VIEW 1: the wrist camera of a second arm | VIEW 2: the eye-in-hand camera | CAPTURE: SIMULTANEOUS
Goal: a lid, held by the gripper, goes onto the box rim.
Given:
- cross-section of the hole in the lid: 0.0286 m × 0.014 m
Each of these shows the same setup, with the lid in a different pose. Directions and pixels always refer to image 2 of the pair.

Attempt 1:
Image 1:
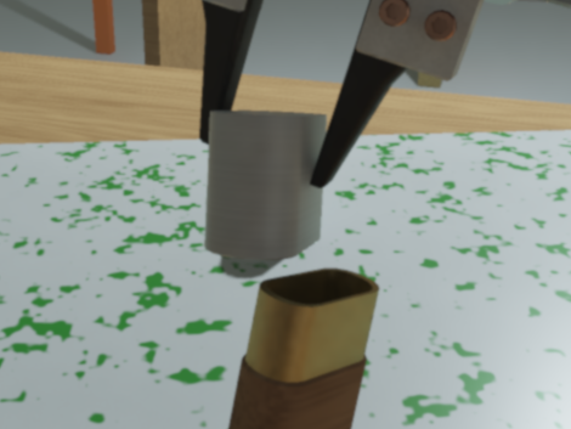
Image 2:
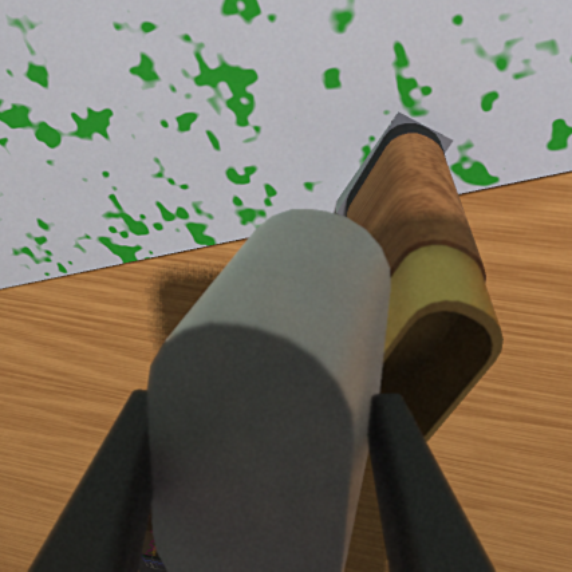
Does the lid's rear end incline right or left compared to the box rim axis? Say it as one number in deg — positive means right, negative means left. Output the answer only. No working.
-9
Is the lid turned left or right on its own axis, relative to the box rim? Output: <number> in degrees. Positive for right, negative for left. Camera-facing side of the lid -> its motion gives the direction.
-25
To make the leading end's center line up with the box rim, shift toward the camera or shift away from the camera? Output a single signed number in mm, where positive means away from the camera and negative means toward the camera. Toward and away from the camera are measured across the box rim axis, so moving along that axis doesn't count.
9
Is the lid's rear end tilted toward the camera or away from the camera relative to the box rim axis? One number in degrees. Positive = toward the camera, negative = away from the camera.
5
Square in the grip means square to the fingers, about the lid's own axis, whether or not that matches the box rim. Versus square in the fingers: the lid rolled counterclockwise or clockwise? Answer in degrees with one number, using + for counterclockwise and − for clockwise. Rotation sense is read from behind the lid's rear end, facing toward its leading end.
-1
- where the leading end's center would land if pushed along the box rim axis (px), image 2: (312, 320)
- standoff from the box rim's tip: 2 mm

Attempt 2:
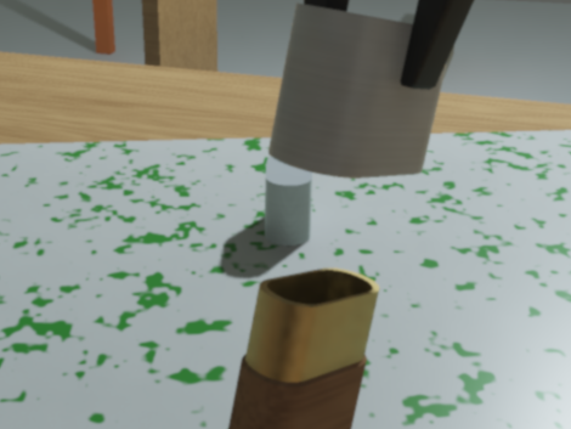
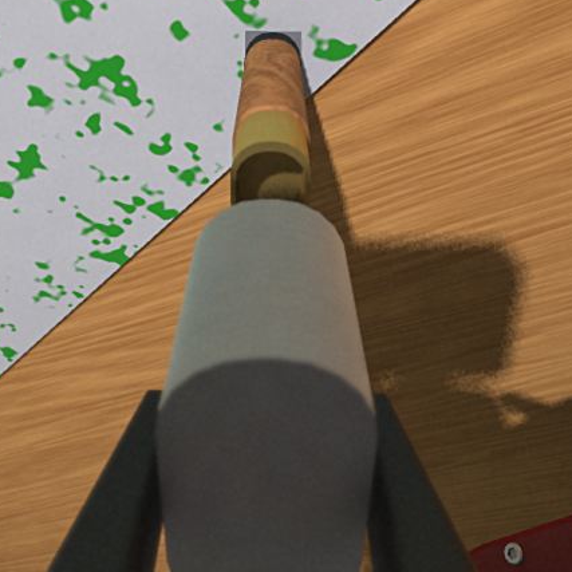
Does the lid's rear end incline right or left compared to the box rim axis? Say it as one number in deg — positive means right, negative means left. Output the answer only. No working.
0
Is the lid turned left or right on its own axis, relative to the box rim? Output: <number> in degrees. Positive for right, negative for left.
0
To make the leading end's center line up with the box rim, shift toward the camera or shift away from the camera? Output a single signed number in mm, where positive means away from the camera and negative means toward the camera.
0
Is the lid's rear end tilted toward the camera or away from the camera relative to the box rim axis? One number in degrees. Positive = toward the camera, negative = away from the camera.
0
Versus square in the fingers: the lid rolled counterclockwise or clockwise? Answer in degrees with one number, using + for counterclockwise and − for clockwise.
0
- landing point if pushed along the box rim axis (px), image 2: (269, 220)
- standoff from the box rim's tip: 23 mm
